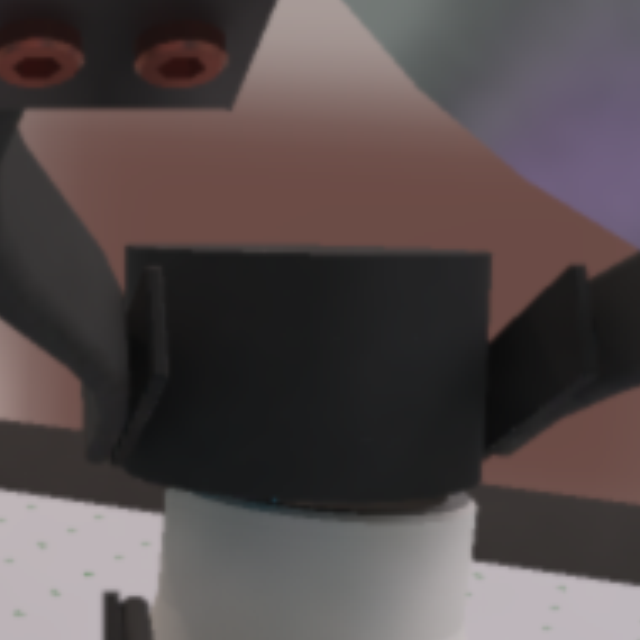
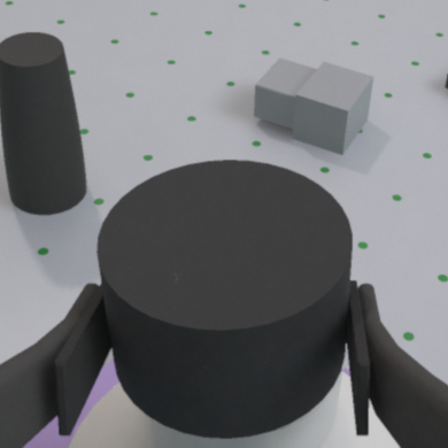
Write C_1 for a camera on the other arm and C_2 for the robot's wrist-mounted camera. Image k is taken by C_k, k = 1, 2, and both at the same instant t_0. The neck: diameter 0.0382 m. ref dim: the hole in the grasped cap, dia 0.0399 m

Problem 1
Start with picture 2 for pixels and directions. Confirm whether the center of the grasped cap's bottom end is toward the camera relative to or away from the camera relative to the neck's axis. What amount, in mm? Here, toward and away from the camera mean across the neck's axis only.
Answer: 0 mm

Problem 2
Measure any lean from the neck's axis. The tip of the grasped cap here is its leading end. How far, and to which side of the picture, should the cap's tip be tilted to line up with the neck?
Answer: 3° to the left

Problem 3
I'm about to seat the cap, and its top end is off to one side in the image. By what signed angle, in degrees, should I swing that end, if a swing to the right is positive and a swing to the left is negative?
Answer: 3°

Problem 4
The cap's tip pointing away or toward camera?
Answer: toward

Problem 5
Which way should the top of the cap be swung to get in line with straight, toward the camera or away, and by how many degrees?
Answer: Toward the camera, 2°

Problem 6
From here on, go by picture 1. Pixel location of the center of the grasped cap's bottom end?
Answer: (298, 471)

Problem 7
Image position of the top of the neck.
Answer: (320, 483)

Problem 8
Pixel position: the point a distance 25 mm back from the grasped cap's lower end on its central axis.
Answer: (305, 269)

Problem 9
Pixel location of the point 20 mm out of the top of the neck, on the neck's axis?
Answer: (335, 323)

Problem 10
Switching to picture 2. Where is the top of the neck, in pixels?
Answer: (245, 348)

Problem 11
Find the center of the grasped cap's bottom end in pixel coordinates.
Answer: (230, 343)

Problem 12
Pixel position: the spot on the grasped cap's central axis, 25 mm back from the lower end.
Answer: (226, 246)

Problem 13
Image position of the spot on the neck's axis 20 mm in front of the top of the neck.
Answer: (249, 275)

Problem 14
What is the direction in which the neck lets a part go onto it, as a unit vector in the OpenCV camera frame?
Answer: [-0.07, 0.77, 0.63]

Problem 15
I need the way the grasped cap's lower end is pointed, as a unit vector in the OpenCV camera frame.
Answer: [-0.02, 0.79, 0.61]

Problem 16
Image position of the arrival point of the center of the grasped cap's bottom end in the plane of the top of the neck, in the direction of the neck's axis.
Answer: (230, 348)

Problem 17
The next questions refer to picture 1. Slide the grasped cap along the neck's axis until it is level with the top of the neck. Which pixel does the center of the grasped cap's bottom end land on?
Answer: (297, 482)
